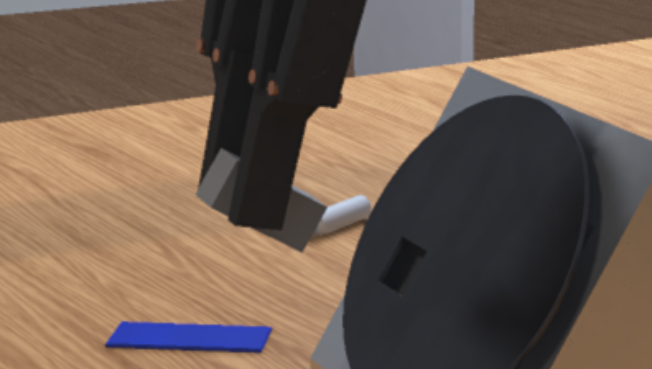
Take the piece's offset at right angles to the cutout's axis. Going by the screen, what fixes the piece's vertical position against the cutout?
Bring it higher
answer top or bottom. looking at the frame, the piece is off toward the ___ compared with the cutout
bottom
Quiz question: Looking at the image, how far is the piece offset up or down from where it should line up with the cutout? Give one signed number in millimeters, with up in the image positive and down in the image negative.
-1.7 mm
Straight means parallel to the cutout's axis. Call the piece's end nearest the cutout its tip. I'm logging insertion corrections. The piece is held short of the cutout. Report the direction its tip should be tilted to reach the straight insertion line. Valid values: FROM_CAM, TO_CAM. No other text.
FROM_CAM
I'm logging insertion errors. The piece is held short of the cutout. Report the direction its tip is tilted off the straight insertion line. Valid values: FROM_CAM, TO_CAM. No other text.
TO_CAM
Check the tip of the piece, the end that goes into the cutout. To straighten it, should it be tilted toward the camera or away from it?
Away from it
